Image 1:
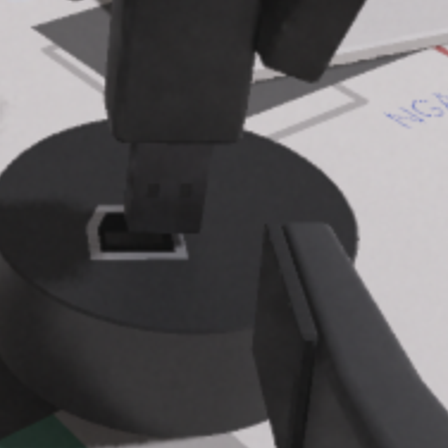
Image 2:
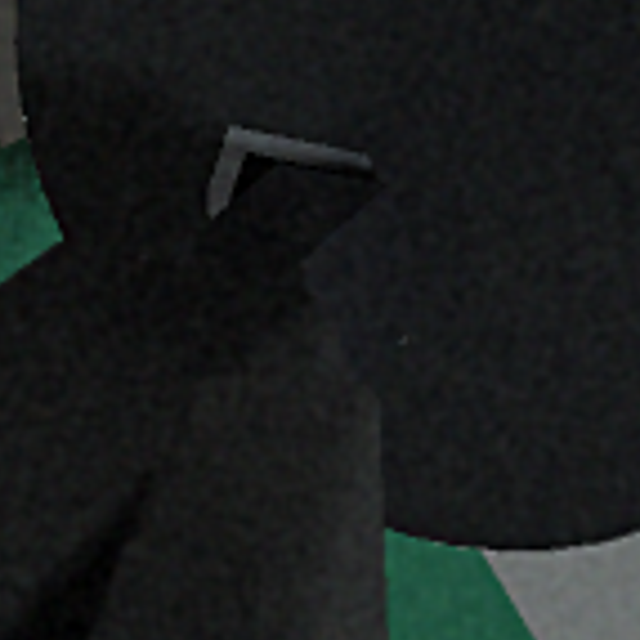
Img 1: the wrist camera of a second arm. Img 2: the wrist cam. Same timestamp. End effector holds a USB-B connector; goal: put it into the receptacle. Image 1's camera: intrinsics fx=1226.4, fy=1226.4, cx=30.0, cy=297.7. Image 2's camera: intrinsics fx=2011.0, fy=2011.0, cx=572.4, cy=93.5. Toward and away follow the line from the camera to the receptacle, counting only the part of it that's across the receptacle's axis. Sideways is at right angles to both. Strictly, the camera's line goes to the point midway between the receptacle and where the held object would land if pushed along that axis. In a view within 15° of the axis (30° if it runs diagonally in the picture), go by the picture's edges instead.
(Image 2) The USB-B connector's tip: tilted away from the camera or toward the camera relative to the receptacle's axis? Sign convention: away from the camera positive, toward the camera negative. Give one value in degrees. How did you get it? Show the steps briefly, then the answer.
If it were straight, the USB-B connector would be seen about 42° from end-on
It's seen about 39° from end-on
Its tail end leans 42 - 39 = 3° toward the camera, so its tip points away from the camera
Final answer: 3

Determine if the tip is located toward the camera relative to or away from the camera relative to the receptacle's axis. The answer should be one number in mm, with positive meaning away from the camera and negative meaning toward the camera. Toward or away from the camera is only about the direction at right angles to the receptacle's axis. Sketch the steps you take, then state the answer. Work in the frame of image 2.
Image 2: tip at (338, 241), receptacle at (303, 231)
Image 1: tip at (159, 216), receptacle at (134, 232)
Let g be the gap along the axis, d the offset away from image 2's camera, and s the offset downward in image 2
s ≈ 1.5 mm
In image 2 it looks -0.9 mm out along the axis: 0.68 g + 0.74 d - 0.01 s = -0.9
In image 1 it looks 2.1 mm out along the axis: 0.81 g - 0.5 d - 0.32 s = 2.1
Solving: g = 1.6 mm, d = -2.6 mm
Final answer: -2.6
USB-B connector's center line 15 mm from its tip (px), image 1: (174, 96)
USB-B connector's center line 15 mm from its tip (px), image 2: (163, 400)
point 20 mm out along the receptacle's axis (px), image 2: (51, 461)
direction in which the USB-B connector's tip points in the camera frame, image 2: [0.37, -0.37, 0.85]
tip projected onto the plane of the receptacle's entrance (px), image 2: (354, 226)
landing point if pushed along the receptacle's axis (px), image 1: (158, 227)
